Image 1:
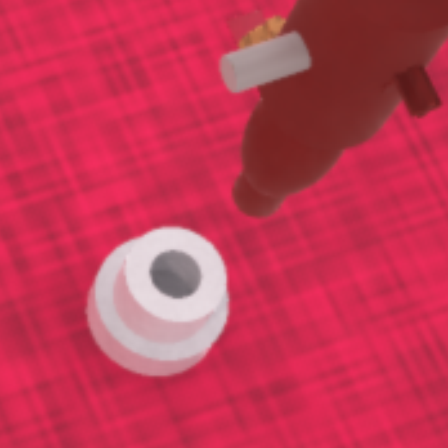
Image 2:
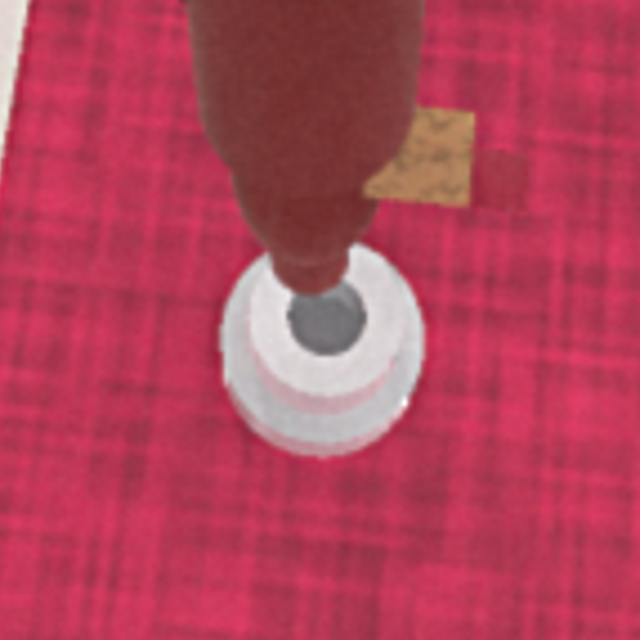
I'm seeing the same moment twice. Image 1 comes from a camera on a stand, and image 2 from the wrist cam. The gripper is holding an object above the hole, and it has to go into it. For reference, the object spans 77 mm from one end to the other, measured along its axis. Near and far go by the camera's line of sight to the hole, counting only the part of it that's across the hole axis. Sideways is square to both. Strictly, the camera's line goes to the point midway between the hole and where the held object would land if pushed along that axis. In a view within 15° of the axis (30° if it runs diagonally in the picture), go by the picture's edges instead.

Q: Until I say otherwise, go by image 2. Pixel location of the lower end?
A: [309, 257]

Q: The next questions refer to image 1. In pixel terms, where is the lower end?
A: [256, 195]

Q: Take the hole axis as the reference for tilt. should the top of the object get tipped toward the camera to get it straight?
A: no

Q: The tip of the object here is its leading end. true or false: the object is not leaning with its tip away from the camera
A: false

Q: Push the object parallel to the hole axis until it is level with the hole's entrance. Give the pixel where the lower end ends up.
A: [200, 283]

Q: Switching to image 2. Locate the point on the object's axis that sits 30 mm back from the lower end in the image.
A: [306, 63]

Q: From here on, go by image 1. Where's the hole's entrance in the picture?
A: [175, 274]

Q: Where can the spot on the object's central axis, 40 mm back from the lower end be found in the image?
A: [370, 18]

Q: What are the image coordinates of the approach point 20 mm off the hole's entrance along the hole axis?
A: [221, 197]

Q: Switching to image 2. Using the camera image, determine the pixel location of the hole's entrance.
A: [326, 315]

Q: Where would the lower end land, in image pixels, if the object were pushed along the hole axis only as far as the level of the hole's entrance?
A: [297, 343]

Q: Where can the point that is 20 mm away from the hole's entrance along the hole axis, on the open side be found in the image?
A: [340, 240]

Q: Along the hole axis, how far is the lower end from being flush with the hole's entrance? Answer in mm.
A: 23.0 mm

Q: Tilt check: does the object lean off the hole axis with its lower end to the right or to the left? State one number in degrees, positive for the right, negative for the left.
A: 3

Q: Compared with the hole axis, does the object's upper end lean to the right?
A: no

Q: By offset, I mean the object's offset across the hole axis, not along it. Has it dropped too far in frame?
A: Yes

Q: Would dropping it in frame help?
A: No

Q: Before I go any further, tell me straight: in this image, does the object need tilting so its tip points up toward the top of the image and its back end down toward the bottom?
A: Yes

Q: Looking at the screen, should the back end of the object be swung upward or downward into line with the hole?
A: downward
